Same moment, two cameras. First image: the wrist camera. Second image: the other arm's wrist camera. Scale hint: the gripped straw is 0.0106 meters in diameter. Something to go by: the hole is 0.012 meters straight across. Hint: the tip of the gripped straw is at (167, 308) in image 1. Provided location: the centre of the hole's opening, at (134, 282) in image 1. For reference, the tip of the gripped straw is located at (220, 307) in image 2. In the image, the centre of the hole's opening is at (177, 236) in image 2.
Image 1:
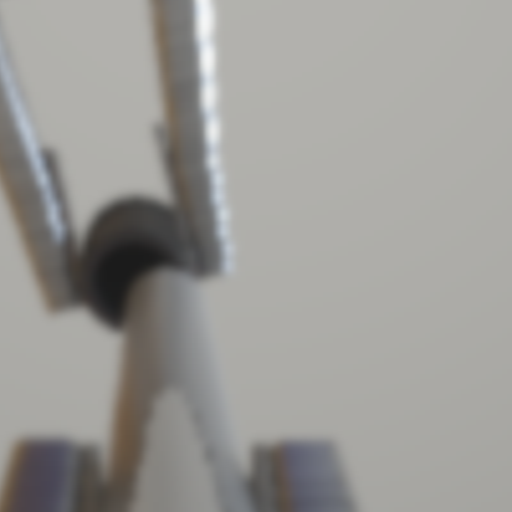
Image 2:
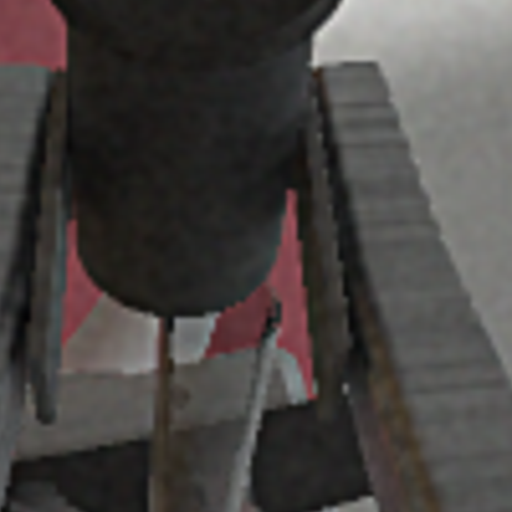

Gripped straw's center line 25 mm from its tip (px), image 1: (169, 350)
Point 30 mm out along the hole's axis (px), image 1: (129, 324)
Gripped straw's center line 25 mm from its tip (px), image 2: (205, 419)
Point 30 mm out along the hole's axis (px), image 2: (166, 395)
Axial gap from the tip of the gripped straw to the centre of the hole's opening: 15.3 mm
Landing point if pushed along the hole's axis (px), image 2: (231, 216)
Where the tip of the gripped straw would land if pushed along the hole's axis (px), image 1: (166, 288)

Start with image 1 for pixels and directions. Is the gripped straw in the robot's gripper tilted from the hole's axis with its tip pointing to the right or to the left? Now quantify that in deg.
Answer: 0 deg

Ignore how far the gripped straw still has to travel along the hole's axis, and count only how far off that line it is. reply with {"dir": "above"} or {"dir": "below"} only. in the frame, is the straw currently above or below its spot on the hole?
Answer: {"dir": "below"}

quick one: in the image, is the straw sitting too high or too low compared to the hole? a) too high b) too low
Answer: b

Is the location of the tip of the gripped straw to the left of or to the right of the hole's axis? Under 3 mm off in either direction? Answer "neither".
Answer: Right

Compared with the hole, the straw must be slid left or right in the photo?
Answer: Left
